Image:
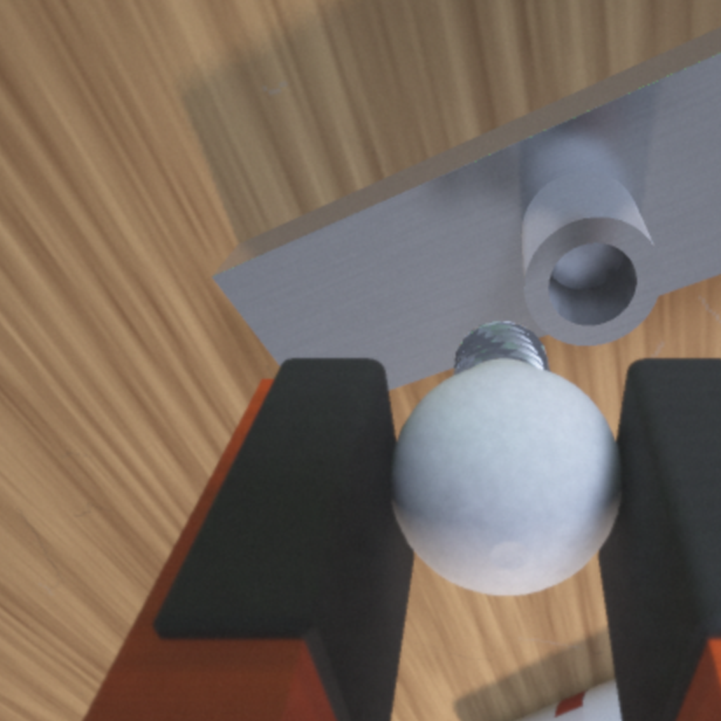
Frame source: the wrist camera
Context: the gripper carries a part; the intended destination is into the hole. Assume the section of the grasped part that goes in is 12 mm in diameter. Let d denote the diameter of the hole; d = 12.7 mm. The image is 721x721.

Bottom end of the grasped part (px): (501, 363)
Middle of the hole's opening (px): (592, 286)
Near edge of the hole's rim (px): (590, 243)
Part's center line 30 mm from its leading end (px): (507, 511)
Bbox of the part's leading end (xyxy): [455, 319, 546, 403]
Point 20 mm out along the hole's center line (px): (609, 361)
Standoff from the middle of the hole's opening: 17 mm
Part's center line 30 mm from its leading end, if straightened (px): (498, 546)
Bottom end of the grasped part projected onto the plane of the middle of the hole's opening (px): (501, 300)
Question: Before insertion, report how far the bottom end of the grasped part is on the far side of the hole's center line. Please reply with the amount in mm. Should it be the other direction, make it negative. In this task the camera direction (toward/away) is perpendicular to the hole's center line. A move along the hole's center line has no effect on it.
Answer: 0
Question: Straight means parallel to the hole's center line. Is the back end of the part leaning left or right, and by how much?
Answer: Right, 3°
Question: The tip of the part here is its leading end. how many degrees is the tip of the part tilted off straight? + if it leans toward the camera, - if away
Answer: -8°
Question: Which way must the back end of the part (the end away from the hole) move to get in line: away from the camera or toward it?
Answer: Away from the camera
